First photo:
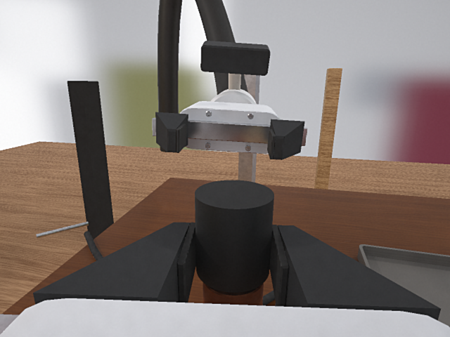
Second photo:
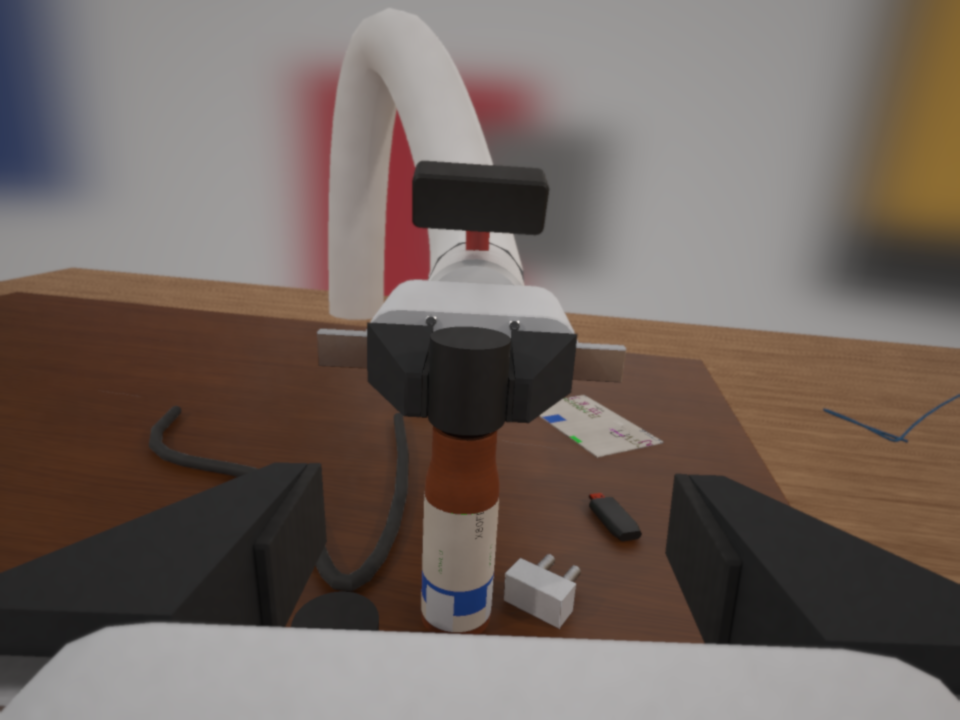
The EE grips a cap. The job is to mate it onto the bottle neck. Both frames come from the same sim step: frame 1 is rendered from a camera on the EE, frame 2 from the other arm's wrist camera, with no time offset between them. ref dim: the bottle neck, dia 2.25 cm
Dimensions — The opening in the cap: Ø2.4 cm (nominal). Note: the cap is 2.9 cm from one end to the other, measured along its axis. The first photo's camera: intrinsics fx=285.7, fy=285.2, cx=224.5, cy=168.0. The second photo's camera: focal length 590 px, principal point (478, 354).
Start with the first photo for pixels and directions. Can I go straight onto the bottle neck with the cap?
Yes. It's lined up and straight, so guide it straight on.
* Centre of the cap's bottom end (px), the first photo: (232, 267)
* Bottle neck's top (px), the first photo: (233, 274)
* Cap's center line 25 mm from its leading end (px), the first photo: (234, 204)
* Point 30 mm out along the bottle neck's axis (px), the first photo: (235, 199)
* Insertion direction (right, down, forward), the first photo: [-0.01, 0.96, 0.28]
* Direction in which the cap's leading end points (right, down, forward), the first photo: [-0.01, 0.96, 0.28]
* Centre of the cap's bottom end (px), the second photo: (466, 419)
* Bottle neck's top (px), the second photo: (465, 426)
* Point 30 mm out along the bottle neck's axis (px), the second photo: (469, 344)
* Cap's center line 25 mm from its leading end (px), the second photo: (470, 350)
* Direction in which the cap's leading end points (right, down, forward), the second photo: [-0.05, 0.95, 0.31]
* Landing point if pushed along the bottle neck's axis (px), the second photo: (466, 426)
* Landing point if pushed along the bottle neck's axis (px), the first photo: (232, 274)
